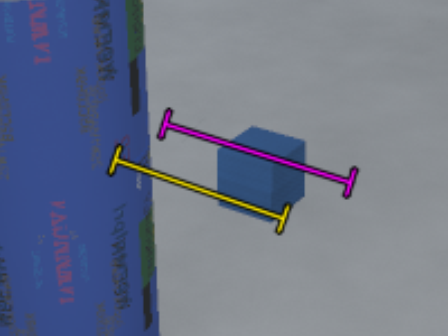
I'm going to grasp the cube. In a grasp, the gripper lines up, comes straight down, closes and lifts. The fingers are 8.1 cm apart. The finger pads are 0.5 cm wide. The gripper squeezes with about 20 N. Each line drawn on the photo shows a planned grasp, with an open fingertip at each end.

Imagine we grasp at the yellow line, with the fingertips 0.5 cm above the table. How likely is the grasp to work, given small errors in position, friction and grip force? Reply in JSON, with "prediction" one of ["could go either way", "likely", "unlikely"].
{"prediction": "unlikely"}
